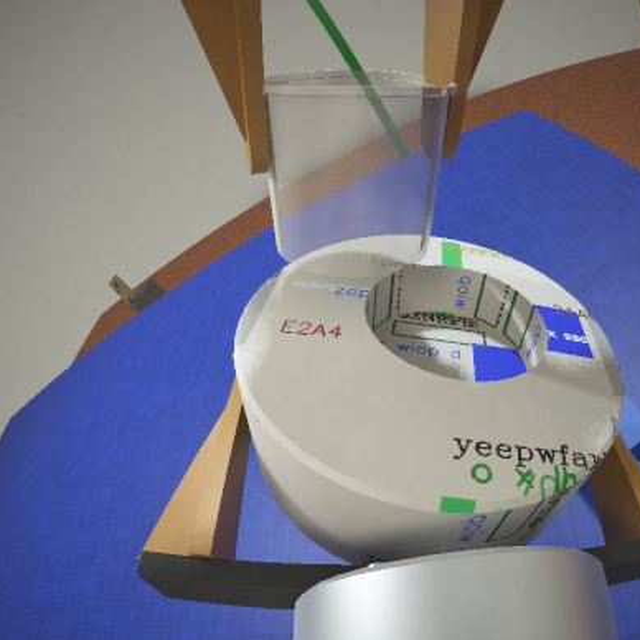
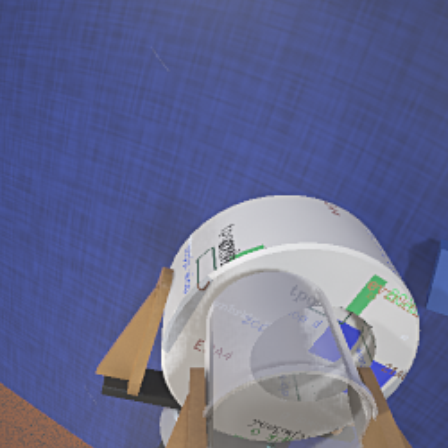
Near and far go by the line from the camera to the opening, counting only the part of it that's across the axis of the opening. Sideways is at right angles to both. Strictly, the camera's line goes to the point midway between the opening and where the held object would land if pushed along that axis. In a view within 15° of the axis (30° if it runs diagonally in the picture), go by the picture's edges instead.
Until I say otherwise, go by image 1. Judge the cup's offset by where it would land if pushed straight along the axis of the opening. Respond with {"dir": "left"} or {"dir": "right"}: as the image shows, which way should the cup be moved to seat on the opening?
{"dir": "right"}
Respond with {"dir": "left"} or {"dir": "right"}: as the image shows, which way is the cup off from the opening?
{"dir": "left"}
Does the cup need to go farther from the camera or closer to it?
Closer to the camera, by 12.6 mm.
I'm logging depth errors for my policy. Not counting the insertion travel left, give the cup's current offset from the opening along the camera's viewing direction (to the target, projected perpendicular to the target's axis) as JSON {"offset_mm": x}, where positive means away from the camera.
{"offset_mm": 12.6}
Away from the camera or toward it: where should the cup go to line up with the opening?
Toward it
